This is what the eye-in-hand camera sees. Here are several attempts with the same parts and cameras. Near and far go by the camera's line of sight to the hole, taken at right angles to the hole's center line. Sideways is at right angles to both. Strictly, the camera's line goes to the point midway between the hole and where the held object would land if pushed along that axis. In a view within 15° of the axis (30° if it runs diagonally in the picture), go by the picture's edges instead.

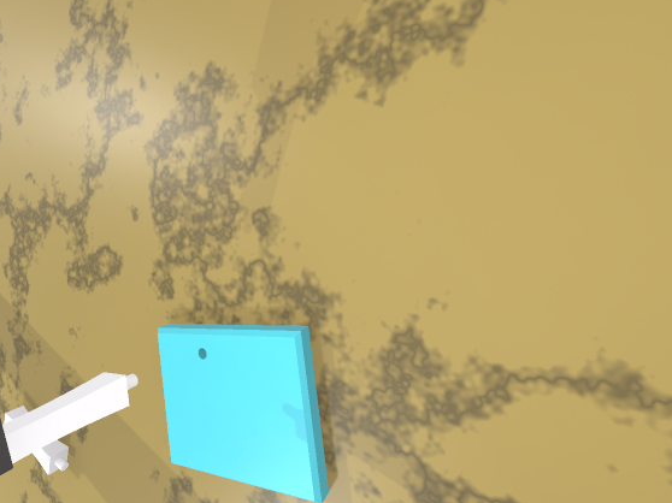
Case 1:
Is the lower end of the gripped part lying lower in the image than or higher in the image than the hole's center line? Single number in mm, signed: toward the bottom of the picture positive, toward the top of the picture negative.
-2.6
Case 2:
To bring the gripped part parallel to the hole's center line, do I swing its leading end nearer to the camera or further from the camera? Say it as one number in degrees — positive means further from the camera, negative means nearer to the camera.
1
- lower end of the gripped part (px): (134, 379)
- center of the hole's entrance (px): (202, 353)
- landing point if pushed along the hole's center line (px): (198, 348)

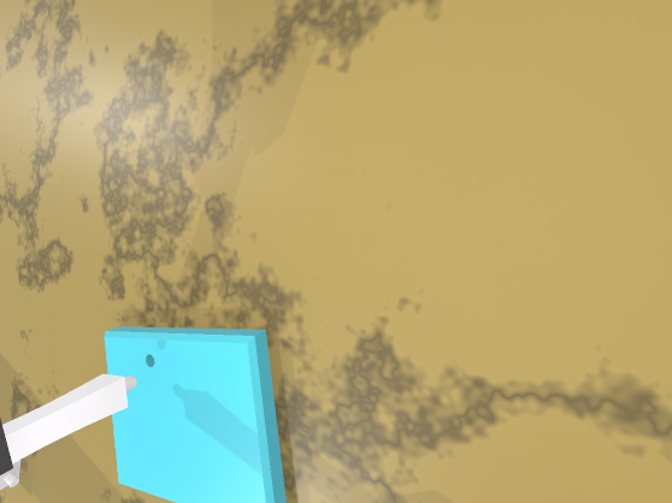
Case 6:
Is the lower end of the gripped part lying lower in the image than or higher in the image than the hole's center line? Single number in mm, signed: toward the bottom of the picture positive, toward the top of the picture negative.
3.7
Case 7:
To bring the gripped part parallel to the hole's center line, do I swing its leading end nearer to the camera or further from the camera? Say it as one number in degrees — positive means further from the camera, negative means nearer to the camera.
0
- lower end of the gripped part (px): (132, 381)
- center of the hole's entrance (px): (149, 361)
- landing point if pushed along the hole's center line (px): (153, 371)

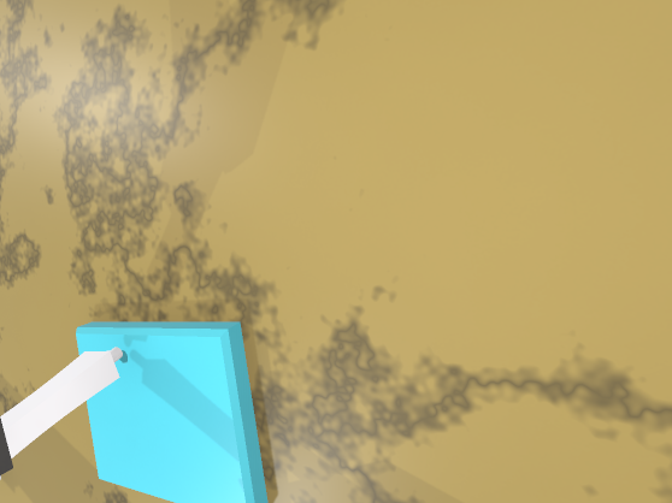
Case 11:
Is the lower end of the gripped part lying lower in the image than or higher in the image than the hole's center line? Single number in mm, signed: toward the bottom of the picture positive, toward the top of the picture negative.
-2.1
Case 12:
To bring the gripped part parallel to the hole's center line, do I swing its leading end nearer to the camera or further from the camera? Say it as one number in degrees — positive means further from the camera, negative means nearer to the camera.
-1
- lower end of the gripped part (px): (118, 352)
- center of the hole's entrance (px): (123, 356)
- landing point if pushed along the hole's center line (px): (125, 348)

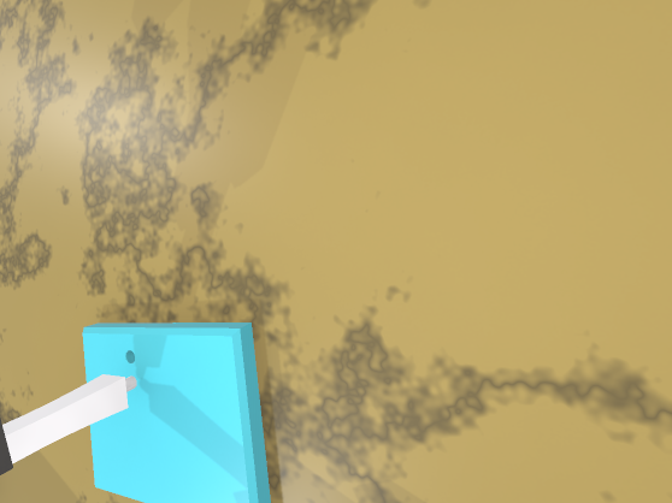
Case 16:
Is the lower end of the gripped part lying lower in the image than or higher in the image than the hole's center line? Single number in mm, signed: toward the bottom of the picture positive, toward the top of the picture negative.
7.8
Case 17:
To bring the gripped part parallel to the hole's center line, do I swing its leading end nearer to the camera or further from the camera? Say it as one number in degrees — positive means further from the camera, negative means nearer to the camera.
2
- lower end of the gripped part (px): (133, 381)
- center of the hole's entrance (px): (130, 357)
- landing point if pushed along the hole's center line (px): (137, 379)

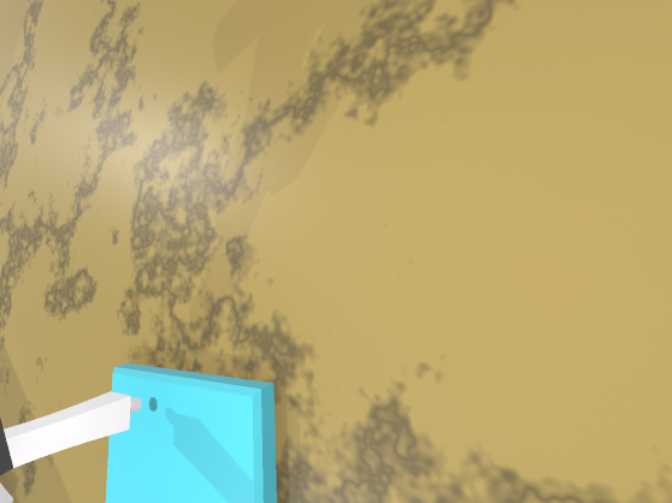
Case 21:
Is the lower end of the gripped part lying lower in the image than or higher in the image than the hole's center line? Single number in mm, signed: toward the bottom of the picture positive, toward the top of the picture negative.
-1.8
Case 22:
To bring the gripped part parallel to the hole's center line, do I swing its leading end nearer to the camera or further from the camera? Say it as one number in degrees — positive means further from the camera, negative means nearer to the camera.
0
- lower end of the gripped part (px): (138, 403)
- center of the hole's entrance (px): (152, 404)
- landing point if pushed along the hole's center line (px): (154, 397)

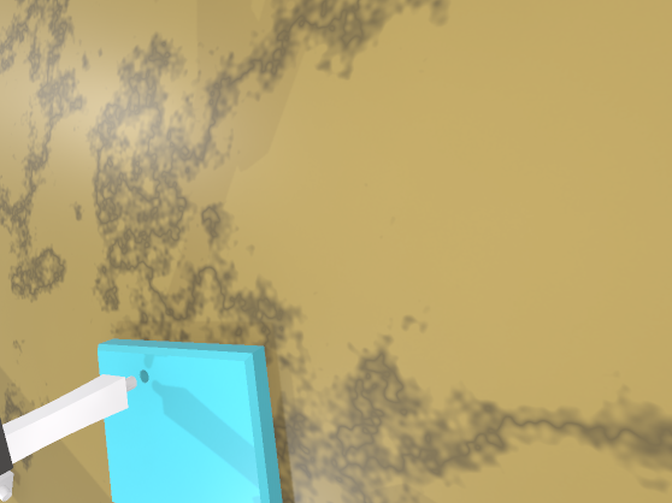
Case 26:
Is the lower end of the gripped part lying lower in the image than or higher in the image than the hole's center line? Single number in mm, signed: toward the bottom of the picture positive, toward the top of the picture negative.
0.0
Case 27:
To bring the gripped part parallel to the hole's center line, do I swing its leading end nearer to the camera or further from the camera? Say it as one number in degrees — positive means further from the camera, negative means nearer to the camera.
0
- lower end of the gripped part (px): (133, 381)
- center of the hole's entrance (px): (144, 376)
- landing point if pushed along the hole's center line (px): (144, 376)

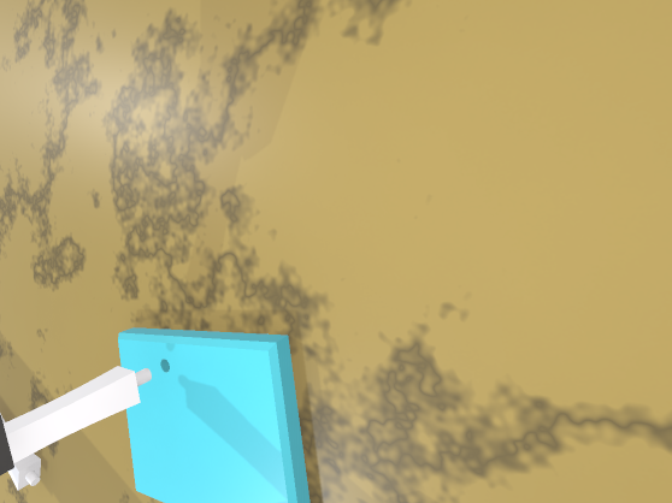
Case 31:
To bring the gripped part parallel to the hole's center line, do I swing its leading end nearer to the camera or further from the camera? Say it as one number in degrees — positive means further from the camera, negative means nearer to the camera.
9
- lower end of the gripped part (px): (148, 374)
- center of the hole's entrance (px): (164, 365)
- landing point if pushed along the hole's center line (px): (164, 365)
